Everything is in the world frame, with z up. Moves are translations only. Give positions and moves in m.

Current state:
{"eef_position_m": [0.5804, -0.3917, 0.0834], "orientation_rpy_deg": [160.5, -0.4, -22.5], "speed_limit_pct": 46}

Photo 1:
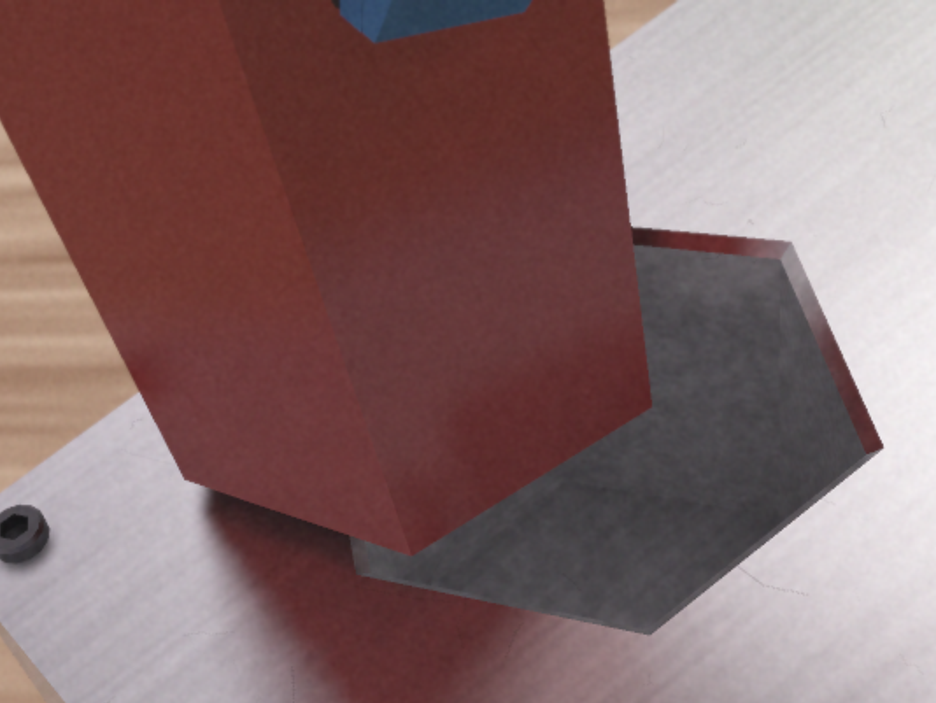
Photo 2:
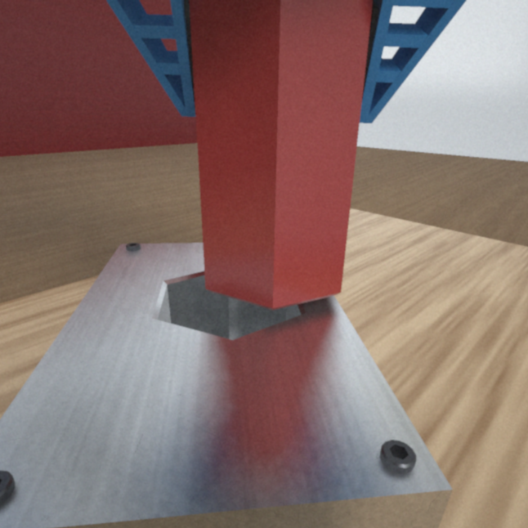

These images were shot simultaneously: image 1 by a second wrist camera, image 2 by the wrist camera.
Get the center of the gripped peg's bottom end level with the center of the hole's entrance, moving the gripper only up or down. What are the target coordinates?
[0.5804, -0.3917, 0.0818]

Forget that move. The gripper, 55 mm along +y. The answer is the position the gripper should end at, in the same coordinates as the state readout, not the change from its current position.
[0.5804, -0.3367, 0.0834]
